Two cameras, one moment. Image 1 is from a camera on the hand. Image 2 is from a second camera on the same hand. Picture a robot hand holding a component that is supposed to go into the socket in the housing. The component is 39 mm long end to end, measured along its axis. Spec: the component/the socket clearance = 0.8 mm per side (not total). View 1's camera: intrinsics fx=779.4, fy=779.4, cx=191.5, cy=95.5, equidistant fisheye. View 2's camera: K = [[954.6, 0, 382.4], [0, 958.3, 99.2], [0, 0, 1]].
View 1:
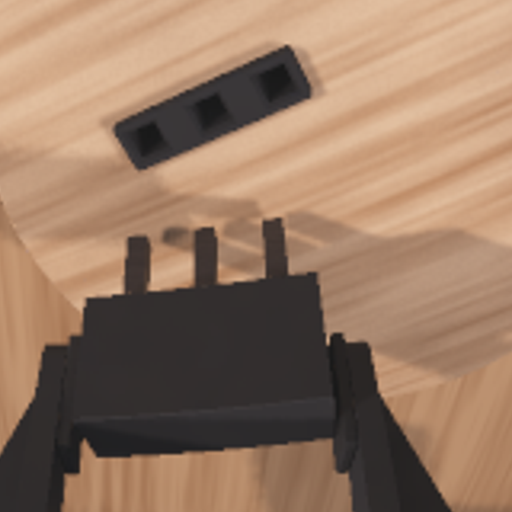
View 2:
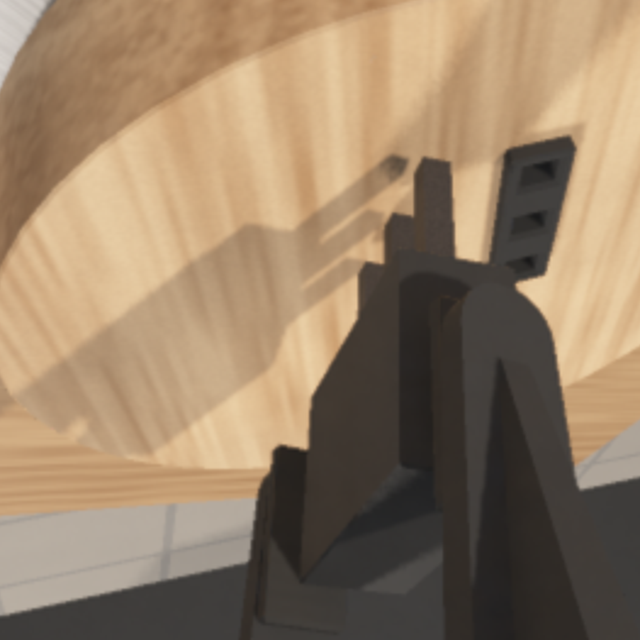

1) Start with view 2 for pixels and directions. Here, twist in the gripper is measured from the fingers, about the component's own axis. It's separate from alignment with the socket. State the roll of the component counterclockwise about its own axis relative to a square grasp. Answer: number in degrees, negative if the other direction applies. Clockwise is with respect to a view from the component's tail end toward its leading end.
10
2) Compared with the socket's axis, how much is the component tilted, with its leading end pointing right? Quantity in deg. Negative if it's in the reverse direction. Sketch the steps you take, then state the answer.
Leading end at [401, 222]
30 mm back along its center line: [402, 450]
If it were straight, that would be at [474, 444]
The difference has a component of 67.4 px left
At about 9.07 px/mm, that's 67.4 / 9.07 = 7.4 mm
Its tail end leans asin(7.4 / 30) = 14° that way, so its leading end points right
Answer: 14
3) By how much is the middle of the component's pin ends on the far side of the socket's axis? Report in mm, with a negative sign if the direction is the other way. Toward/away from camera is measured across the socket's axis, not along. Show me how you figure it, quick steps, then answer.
View 2: leading end at [401, 222], socket at [531, 225]
View 1: leading end at [205, 234], socket at [210, 114]
Let g be the gap along the axis, d the offset away from view 2's camera, and s the offset to the right in view 2
s ≈ -16.4 mm
In view 2 it looks -6.8 mm out along the axis: 0.88 g + 0.48 d + 0.03 s = -6.8
In view 1 it looks 21.0 mm out along the axis: 0.42 g - 0.72 d - 0.55 s = 21.0
Solving: g = 1.4 mm, d = -15.8 mm
Answer: -15.8
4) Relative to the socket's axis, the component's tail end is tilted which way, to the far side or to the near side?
Near side
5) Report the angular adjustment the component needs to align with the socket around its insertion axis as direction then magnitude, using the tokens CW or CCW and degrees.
CCW 18
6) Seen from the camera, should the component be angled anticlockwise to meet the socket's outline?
Yes
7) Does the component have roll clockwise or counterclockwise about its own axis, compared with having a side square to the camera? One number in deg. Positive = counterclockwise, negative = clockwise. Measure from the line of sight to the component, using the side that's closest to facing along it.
-18
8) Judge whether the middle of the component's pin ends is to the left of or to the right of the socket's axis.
Left
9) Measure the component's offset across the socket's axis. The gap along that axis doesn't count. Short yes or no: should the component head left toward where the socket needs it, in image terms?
No
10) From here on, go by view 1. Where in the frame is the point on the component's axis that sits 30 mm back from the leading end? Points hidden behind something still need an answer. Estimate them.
[206, 379]
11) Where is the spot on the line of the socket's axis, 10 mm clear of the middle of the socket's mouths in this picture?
[204, 141]
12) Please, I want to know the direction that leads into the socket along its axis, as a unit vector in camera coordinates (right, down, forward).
[0.10, -0.39, 0.91]
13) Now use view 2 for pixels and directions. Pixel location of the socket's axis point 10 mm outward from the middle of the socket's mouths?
[557, 285]
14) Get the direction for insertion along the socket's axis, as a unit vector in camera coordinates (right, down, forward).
[-0.26, -0.74, 0.62]
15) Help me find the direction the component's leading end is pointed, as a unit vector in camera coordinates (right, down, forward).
[0.01, -0.74, 0.67]
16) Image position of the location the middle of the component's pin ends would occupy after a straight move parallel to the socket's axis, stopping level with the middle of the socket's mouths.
[398, 213]
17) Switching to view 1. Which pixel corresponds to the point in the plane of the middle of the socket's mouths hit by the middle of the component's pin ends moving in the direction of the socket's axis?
[206, 229]
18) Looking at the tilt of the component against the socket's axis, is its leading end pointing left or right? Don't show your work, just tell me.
Left
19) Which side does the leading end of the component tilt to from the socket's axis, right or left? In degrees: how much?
Left, 7°
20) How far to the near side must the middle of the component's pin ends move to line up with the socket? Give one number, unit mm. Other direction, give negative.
22.5
